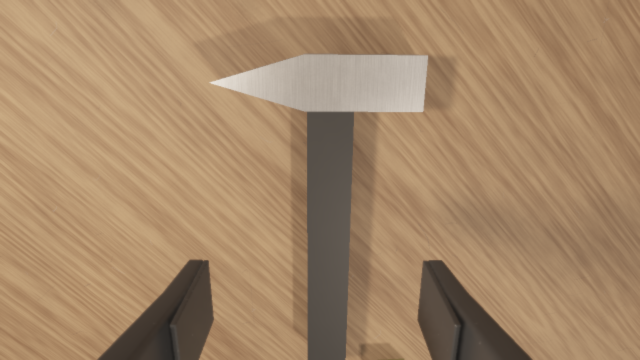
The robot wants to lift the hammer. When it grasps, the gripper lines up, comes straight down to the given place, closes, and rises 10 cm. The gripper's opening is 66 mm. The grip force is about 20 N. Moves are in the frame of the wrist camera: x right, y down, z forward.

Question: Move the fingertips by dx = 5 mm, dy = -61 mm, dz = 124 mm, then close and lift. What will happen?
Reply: It's held firmly, and lifts cleanly.
